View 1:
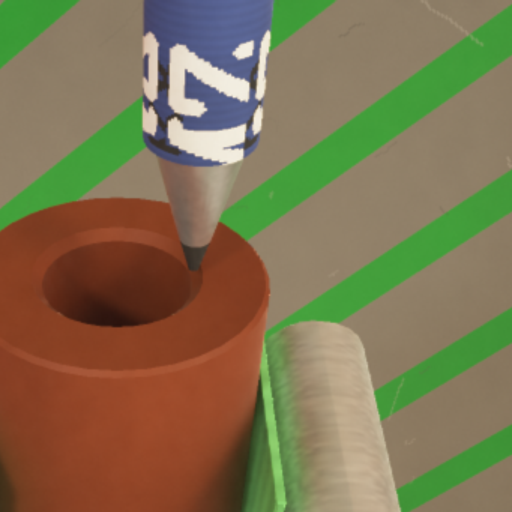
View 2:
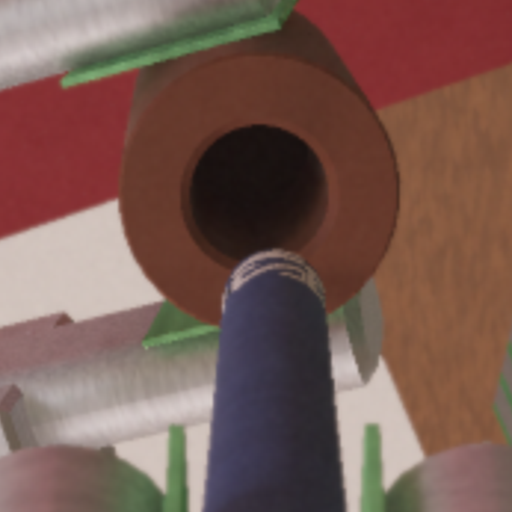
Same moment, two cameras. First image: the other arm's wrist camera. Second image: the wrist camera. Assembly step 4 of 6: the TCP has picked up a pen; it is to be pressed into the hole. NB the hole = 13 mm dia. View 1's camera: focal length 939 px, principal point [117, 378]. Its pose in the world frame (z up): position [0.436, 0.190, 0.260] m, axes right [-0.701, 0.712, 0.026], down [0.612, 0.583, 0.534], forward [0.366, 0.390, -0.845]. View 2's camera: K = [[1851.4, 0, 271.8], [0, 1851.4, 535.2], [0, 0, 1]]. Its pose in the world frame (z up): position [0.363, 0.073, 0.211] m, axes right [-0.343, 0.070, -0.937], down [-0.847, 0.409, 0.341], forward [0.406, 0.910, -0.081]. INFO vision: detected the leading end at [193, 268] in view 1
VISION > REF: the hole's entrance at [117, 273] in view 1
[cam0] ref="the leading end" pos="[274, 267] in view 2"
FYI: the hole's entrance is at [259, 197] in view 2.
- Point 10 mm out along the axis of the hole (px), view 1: [117, 169]
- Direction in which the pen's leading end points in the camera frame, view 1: [0.01, 0.72, 0.69]
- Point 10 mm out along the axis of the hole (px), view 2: [264, 219]
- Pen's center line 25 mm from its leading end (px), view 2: [274, 337]
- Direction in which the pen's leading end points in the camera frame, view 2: [0.00, -0.36, 0.93]
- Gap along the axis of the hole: 0.9 mm
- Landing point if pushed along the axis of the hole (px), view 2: [273, 264]
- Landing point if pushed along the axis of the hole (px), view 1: [192, 277]
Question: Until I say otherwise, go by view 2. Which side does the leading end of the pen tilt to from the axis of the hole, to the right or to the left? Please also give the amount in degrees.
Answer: Right, 2.6°
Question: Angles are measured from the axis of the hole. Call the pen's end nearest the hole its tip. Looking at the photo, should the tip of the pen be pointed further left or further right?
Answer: It should be pointed further left.
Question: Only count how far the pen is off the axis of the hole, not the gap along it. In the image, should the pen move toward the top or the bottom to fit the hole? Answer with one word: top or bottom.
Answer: top
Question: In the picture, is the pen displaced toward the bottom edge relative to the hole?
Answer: Yes
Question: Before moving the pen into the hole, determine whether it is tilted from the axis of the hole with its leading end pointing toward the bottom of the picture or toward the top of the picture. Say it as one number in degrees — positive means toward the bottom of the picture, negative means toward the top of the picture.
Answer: 0.0
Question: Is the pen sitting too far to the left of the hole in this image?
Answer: No
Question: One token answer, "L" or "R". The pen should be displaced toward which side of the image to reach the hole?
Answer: L
